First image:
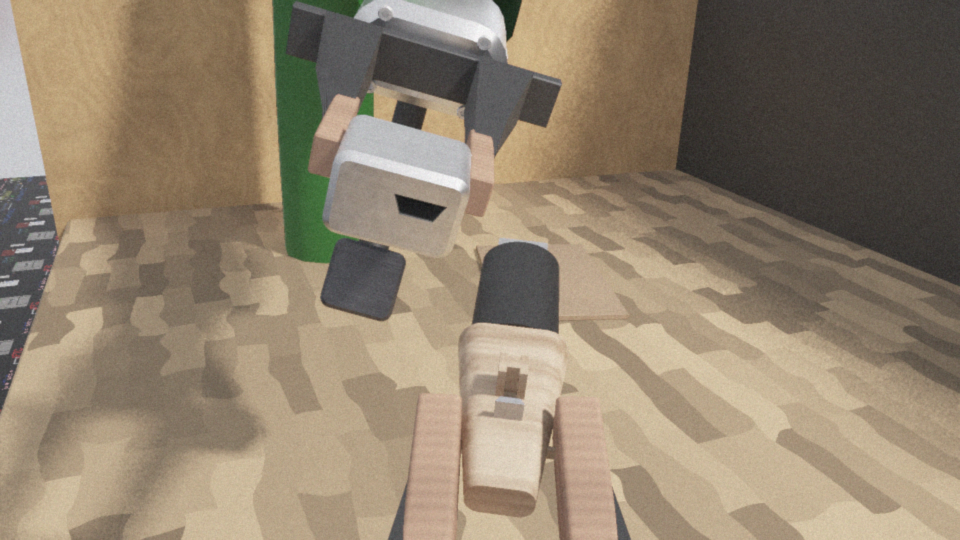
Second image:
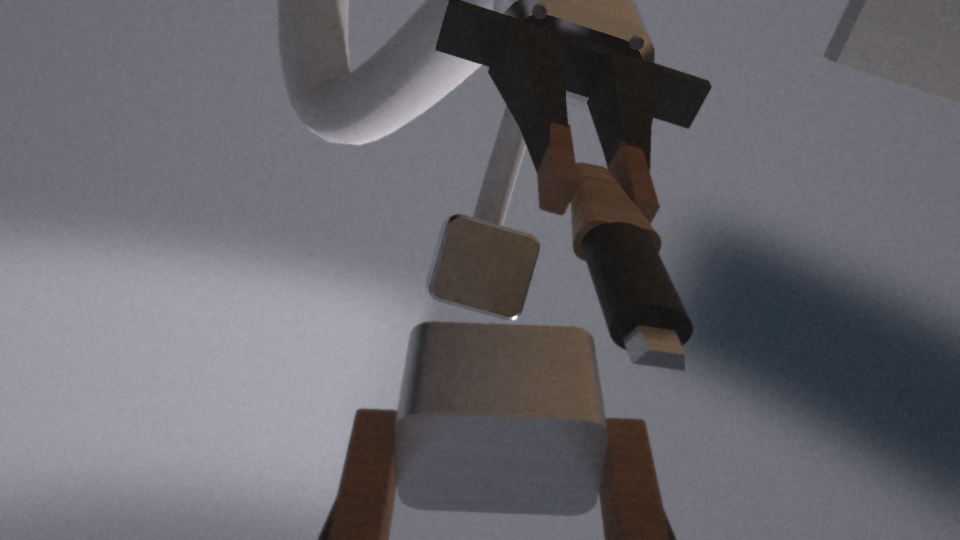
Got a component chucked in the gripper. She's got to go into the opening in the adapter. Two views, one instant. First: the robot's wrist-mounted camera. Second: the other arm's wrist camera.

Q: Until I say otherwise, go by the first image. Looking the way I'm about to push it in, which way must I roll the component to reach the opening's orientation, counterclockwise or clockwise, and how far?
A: Clockwise, 12°.

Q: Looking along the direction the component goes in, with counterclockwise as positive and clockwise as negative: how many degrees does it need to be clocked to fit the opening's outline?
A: -12°

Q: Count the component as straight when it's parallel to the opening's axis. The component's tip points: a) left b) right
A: b

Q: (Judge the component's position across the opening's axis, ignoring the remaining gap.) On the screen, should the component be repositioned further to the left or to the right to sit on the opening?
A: It should be repositioned further to the left.

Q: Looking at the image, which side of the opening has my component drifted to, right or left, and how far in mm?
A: Right, 23.6 mm

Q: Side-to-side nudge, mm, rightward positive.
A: -23.6 mm

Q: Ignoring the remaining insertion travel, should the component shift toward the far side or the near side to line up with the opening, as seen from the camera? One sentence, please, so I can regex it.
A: It should shift toward the near side.

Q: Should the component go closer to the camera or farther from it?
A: Closer
